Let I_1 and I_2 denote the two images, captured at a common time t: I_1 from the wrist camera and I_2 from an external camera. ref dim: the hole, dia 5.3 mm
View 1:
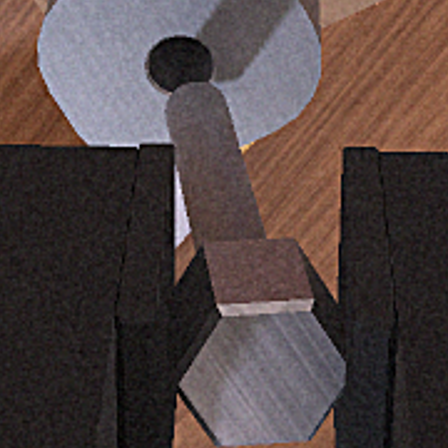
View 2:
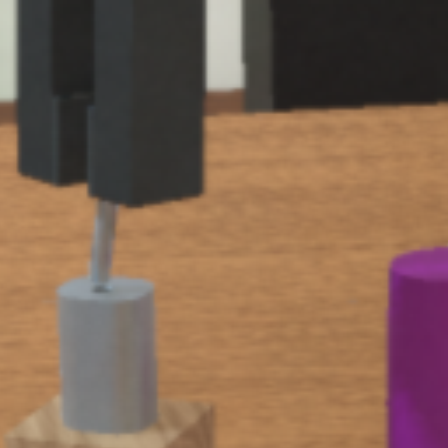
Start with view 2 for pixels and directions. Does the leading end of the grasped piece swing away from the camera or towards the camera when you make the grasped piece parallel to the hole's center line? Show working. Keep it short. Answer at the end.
If it were straight, the grasped piece would be seen about 74° from end-on
It's seen about 69° from end-on
Its back end leans 74 - 69 = 5° towards the camera, so its leading end points away from the camera
=> towards
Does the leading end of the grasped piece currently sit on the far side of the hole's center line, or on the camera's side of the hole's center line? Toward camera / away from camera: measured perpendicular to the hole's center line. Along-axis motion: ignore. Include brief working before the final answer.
View 2: leading end at (98, 280), hole at (103, 289)
View 1: leading end at (195, 108), hole at (180, 66)
Let g be the gap along the axis, d the offset away from view 2's camera, and s the offset to the right in view 2
s ≈ -0.9 mm
In view 2 it looks 2.0 mm out along the axis: 0.96 g + 0.29 d = 2.0
In view 1 it looks 1.5 mm across the axis (right is positive): -0.85 d + 0.53 s = 1.5
Solving: g = 2.8 mm, d = -2.3 mm
=> camera's side
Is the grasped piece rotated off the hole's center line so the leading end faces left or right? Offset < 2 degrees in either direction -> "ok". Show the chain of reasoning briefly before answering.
Leading end at (98, 280)
10 mm back along its center line: (103, 240)
If it were straight, that would be at (97, 238)
The difference has a component of 6.3 px right
At about 4.31 px/mm, that's 6.3 / 4.31 = 1.5 mm
Its back end leans asin(1.5 / 10) = 9° that way, so its leading end points left
=> left
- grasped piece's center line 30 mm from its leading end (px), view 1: (247, 309)
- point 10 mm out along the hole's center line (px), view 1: (174, 130)
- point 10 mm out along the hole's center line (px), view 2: (101, 247)
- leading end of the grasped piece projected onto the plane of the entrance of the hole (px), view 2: (99, 292)
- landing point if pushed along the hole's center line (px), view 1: (197, 90)
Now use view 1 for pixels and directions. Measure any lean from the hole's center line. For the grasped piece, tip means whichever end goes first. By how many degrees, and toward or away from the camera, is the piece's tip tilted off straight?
5 degrees, away from the camera.
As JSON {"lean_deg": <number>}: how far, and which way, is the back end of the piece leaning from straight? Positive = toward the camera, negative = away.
{"lean_deg": 5}
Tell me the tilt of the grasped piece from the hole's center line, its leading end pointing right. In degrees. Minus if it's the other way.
-8
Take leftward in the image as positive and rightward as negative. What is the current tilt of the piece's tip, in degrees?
8°
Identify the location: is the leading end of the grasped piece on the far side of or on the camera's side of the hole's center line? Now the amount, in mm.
far side, 2.1 mm
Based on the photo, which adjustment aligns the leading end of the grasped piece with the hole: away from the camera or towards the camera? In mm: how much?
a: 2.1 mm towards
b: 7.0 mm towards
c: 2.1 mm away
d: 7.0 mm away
a
